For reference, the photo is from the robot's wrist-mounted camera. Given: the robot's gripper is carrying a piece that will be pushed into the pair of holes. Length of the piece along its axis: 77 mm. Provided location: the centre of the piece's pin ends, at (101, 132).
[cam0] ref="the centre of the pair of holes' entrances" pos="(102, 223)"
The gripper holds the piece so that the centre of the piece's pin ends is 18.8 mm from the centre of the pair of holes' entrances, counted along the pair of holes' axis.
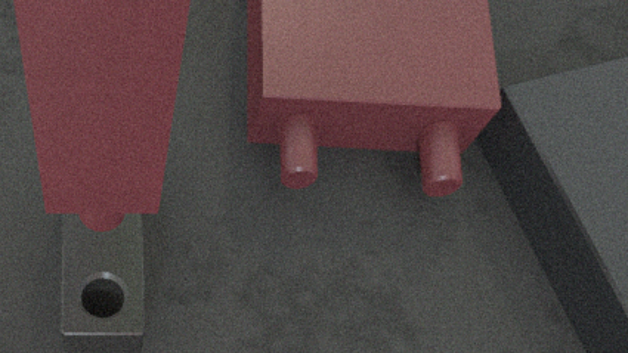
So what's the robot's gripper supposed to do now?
Move the piece 6.3 mm toward the camera. Then guide it straight in.
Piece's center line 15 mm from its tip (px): (101, 66)
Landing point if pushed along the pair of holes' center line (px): (102, 195)
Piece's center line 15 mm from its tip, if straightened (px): (101, 66)
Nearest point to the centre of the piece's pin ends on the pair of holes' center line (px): (102, 164)
